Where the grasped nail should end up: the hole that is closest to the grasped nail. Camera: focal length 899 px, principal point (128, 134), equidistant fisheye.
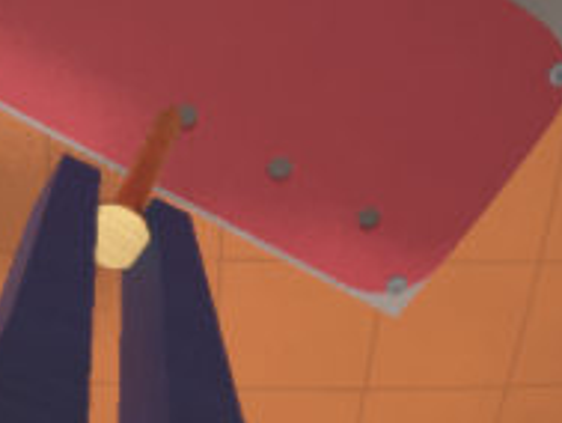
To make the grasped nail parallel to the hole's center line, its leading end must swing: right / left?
Left
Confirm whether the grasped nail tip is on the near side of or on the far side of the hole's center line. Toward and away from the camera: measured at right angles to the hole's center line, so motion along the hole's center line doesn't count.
Near side
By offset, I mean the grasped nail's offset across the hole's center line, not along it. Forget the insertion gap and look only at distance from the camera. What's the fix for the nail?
Move it away from the camera.
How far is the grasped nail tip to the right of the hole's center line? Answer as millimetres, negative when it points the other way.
-1.6
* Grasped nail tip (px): (176, 106)
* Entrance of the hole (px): (185, 117)
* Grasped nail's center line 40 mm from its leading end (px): (120, 222)
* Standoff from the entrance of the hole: 3.1 mm
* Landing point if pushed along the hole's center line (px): (177, 99)
